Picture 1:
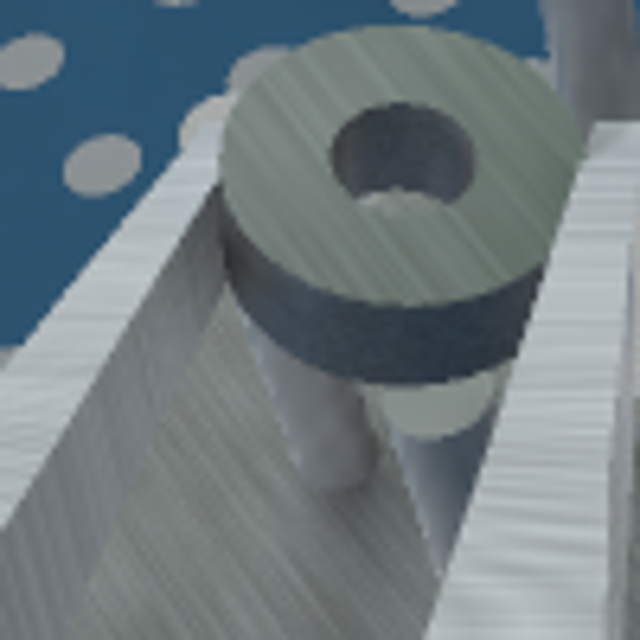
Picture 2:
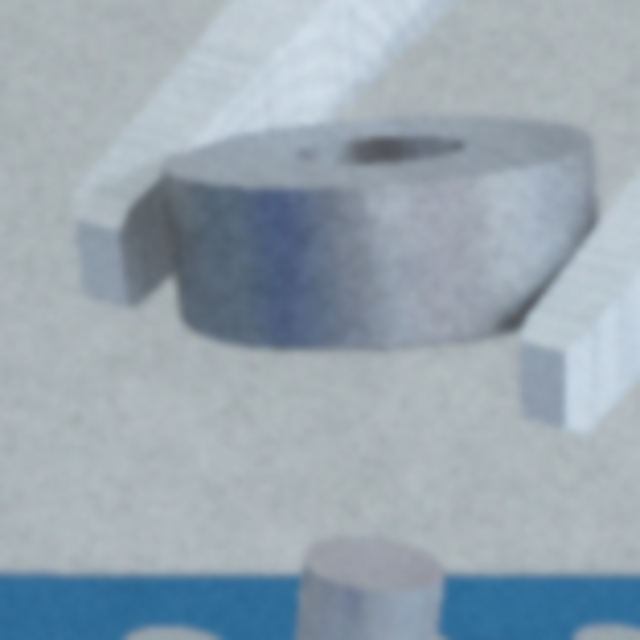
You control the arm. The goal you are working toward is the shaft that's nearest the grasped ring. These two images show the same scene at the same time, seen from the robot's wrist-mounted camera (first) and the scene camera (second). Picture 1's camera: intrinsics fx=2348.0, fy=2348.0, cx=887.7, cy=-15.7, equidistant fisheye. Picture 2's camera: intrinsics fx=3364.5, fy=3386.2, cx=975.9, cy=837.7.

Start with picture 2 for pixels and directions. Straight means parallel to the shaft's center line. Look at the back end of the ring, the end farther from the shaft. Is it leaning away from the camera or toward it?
Away
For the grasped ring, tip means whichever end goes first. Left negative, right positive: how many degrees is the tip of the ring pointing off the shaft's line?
11°
